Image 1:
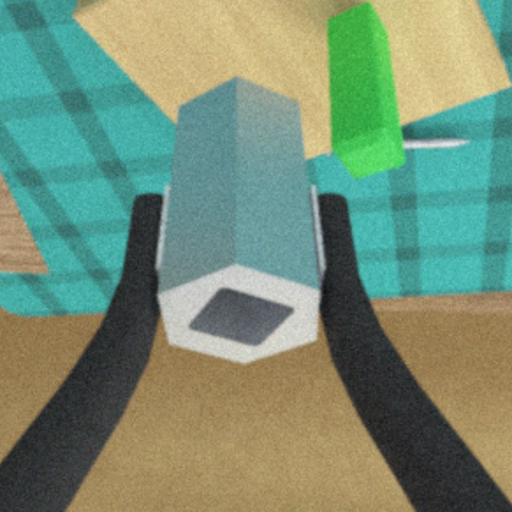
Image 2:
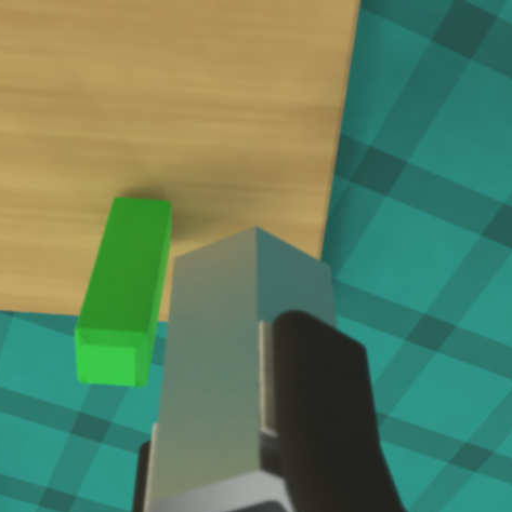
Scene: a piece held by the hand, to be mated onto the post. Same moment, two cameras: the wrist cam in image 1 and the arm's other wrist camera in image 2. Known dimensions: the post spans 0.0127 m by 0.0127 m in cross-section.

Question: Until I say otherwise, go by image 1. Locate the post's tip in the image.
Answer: (369, 160)
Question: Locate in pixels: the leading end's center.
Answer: (240, 129)
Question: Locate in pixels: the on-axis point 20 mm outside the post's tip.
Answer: (375, 236)
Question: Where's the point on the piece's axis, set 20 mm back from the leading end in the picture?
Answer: (240, 200)
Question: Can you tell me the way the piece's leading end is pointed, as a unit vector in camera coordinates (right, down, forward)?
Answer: [0.00, -0.69, 0.73]
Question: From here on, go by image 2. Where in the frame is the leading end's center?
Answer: (249, 294)
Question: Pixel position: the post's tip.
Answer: (110, 365)
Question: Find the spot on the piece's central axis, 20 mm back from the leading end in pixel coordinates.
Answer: (249, 386)
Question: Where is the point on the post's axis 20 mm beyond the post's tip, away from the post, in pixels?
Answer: (91, 448)
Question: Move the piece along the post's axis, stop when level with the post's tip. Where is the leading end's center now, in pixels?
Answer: (249, 288)
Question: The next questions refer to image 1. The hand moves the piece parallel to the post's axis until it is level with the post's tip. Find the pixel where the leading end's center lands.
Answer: (241, 124)
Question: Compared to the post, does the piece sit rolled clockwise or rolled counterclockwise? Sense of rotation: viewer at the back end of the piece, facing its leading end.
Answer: Counterclockwise
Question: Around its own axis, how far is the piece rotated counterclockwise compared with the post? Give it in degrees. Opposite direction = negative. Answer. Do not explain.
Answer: +30
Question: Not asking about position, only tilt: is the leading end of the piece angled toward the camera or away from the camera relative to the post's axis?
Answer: Away
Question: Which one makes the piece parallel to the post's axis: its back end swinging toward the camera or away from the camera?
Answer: Away
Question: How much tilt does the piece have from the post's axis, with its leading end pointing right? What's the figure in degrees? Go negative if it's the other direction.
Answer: -4
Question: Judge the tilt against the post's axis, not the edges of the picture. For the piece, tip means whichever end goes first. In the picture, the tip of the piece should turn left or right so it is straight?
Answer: right
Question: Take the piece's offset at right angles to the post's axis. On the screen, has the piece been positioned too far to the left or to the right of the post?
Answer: It has been positioned too far to the left.
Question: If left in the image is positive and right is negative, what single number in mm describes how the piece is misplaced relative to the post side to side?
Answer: +27 mm
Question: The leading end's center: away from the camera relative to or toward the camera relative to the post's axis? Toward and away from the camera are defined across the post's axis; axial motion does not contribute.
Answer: Toward
